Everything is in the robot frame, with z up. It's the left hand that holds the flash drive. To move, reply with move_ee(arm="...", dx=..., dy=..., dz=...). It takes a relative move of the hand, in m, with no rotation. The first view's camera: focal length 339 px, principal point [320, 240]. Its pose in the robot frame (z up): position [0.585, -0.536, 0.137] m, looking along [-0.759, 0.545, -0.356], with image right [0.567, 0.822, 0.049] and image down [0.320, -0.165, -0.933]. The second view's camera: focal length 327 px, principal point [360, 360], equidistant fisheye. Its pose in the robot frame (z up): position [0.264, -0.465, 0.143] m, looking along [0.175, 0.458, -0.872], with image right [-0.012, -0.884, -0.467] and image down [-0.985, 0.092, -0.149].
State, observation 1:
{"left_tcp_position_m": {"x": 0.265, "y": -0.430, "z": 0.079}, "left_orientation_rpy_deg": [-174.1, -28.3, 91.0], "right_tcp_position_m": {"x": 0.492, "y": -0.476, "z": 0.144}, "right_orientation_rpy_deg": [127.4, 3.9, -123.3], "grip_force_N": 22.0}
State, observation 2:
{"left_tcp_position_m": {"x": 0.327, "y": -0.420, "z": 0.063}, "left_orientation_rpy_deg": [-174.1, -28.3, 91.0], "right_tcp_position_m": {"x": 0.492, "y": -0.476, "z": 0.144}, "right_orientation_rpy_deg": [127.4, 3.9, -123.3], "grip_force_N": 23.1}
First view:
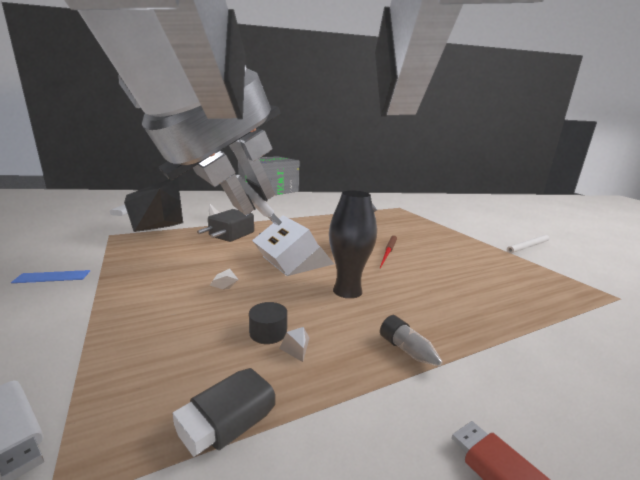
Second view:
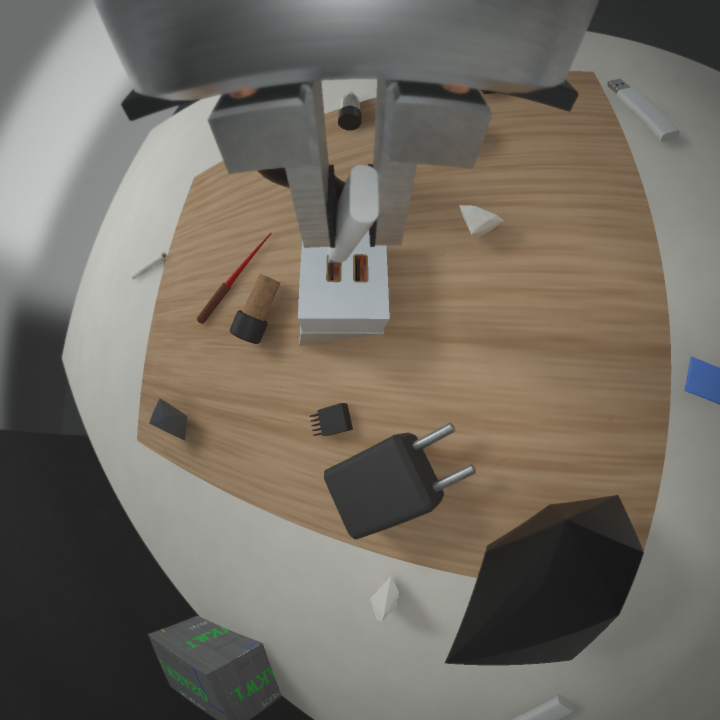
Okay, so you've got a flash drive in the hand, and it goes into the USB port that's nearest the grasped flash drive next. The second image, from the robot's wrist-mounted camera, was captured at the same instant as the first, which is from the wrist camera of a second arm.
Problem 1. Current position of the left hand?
{"x": 0.327, "y": -0.420, "z": 0.063}
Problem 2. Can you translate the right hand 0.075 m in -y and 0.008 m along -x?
move_ee(arm="right", dx=-0.008, dy=-0.075, dz=0.000)
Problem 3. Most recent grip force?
23.1 N
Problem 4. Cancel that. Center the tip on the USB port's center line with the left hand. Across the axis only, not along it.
move_ee(arm="left", dx=-0.003, dy=0.000, dz=0.000)
